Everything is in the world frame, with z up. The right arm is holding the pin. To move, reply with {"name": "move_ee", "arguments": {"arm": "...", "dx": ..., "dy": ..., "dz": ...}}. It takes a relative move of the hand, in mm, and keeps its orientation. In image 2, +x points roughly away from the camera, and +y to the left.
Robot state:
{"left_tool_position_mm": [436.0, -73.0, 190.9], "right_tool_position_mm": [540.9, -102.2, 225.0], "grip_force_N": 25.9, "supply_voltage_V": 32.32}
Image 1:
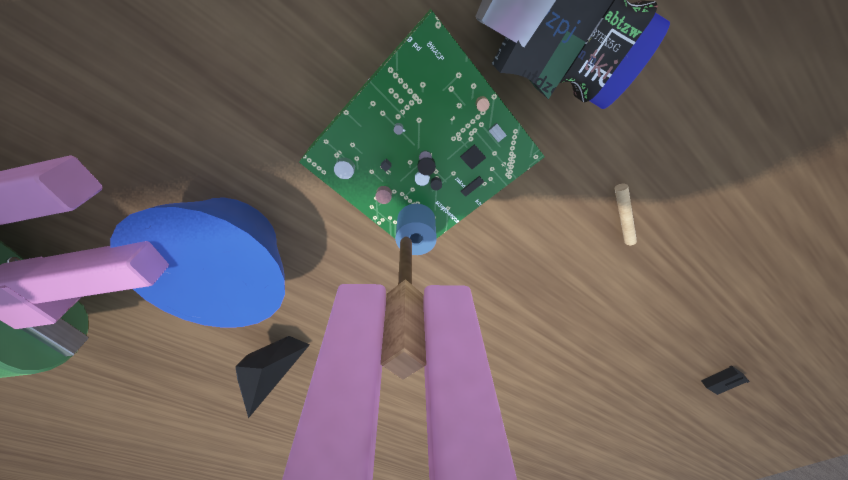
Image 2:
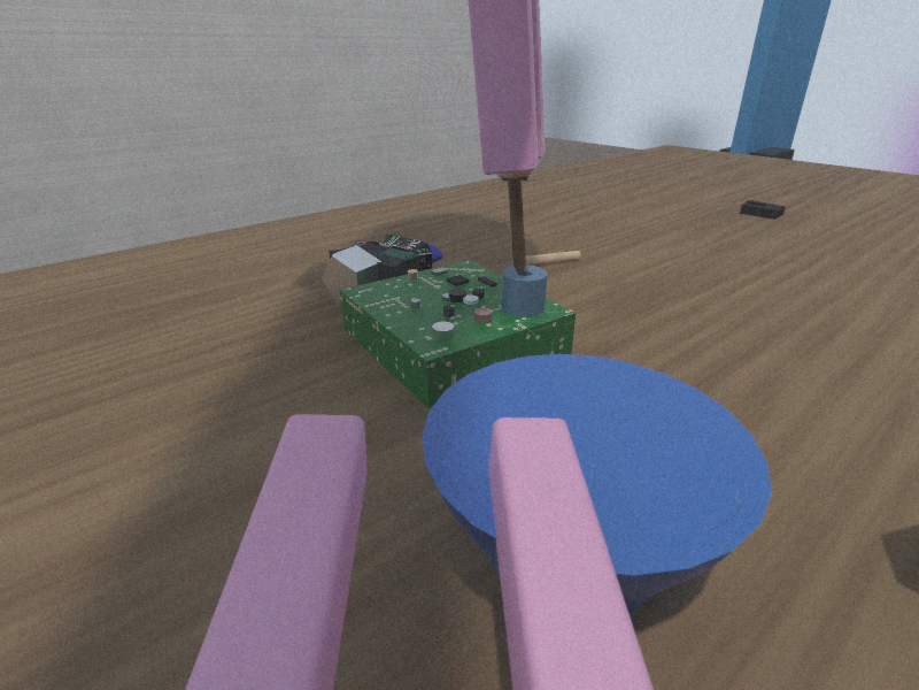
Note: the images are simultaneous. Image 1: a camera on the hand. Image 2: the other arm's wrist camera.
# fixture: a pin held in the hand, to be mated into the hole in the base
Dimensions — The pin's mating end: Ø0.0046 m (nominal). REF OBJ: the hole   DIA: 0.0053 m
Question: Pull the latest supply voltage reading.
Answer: 32.32 V
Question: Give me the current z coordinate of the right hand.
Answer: 225.0 mm
